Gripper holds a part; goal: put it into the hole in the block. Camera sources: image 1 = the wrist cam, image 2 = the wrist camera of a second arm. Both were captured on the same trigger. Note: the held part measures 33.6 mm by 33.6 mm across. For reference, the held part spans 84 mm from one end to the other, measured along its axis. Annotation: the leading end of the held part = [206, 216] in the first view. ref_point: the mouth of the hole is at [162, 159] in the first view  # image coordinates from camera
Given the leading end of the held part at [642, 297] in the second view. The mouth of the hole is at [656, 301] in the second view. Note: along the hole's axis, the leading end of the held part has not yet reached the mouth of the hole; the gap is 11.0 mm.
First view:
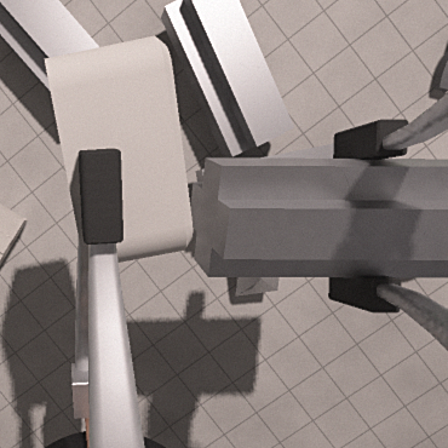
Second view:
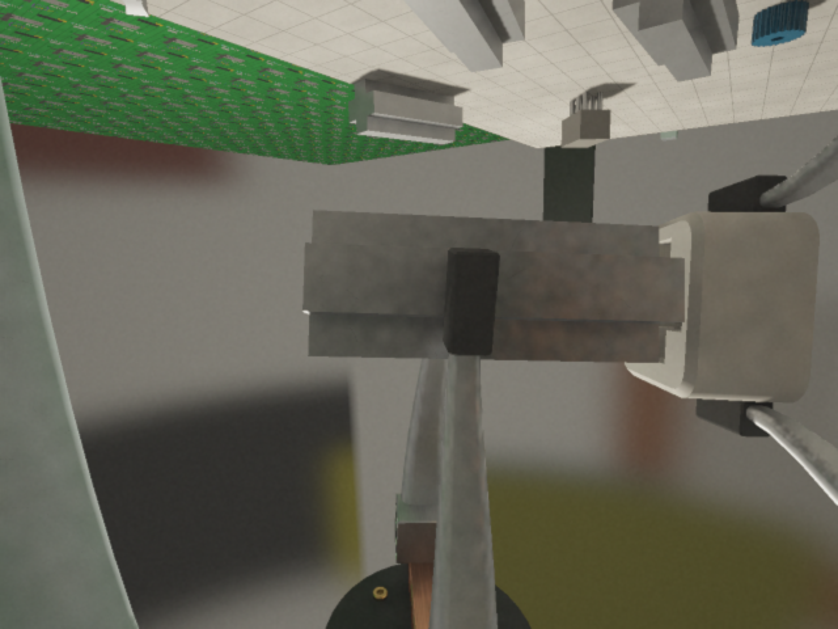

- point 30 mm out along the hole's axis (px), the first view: [265, 138]
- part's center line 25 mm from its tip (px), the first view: [288, 217]
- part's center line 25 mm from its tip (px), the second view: [548, 293]
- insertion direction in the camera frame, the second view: [0.99, 0.03, -0.11]
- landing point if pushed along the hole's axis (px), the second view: [687, 298]
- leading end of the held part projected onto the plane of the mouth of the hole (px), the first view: [170, 223]

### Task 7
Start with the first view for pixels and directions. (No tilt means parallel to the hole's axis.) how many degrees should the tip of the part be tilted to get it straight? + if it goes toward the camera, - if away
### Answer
-2°

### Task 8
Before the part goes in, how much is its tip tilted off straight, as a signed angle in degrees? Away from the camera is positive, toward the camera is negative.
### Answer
-2°

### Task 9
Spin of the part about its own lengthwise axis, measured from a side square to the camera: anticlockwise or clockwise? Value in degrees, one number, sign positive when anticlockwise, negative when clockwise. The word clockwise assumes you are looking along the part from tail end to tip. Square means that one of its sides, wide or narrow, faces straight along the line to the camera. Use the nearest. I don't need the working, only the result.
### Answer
16

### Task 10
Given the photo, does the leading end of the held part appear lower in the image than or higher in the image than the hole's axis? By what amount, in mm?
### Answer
19 mm lower

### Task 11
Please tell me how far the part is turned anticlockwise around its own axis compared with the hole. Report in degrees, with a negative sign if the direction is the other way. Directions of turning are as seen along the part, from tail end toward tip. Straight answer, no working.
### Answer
5

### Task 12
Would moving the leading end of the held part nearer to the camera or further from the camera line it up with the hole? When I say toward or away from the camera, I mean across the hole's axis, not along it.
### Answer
nearer

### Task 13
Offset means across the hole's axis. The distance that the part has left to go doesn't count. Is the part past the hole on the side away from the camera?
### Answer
Yes

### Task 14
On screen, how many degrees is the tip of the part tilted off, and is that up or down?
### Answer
11°, up

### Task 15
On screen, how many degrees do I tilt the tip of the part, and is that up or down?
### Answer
11°, down

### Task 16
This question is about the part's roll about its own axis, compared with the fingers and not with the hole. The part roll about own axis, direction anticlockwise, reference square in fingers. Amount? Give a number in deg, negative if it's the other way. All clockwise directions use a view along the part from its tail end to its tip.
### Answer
16
